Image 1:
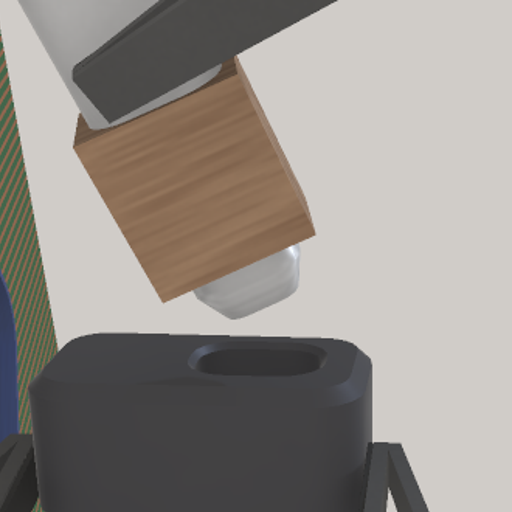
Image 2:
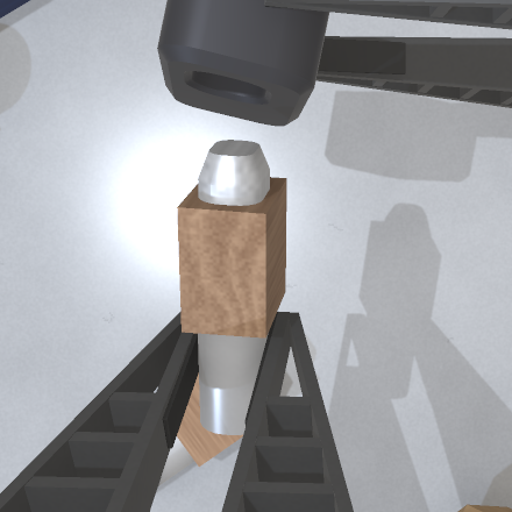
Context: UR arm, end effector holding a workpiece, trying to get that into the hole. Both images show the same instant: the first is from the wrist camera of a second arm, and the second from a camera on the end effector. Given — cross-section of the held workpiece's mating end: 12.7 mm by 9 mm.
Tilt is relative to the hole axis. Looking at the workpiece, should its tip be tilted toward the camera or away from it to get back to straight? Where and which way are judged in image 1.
toward
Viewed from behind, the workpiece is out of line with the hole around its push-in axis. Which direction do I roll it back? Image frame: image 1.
Clockwise
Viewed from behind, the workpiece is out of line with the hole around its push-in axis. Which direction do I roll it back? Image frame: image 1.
Clockwise
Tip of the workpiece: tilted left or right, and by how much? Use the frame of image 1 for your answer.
Right by 24°
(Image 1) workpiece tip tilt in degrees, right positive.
24
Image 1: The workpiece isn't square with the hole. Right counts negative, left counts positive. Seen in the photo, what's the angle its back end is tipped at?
24°
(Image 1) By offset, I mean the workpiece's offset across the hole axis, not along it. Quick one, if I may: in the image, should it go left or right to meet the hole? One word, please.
left
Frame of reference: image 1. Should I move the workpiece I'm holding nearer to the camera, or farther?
I should move it farther.
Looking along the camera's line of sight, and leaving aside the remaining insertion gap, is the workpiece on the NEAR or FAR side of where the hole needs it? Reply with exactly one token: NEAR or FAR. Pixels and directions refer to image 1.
NEAR
